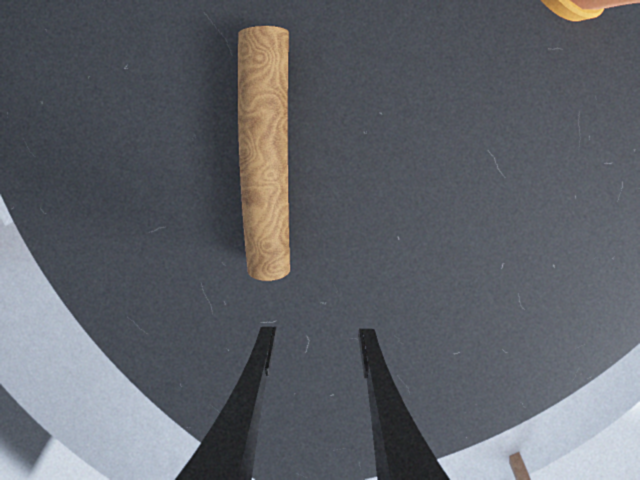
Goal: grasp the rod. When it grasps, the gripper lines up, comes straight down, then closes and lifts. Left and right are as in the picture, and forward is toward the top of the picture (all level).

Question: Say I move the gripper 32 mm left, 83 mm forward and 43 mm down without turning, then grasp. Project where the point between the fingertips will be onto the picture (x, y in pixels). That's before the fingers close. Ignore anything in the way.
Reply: [262, 161]

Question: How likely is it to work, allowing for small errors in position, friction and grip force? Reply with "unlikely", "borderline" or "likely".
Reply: unlikely

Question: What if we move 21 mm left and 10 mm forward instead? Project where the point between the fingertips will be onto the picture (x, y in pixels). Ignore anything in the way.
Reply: [277, 316]

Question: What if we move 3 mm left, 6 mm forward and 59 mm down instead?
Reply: [313, 270]
